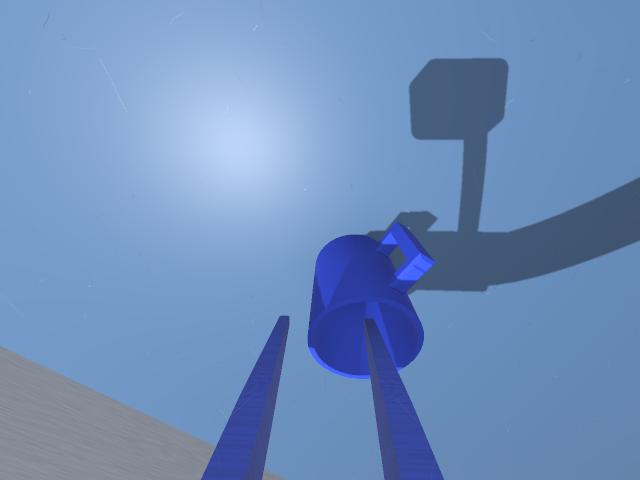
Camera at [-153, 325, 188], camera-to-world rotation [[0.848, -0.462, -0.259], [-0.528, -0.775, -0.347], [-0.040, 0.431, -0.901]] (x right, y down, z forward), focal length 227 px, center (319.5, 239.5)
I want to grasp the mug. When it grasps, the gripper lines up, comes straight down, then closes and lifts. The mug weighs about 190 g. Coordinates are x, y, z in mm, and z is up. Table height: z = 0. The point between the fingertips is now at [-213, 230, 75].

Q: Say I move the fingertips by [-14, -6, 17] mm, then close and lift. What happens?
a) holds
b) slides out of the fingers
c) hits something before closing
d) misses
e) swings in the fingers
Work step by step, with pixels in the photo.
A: Open fingertips: [272, 354] and [351, 357]
Their height above the table: 93 mm
Way in: clear.
Between the pads: nothing. They close 7 mm short of it.
Answer: d

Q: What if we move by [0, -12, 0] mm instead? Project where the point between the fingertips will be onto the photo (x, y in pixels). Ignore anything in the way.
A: [335, 331]

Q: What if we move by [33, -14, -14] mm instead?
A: [377, 301]

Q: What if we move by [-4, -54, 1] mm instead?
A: [359, 370]

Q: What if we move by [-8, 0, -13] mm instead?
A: [316, 310]
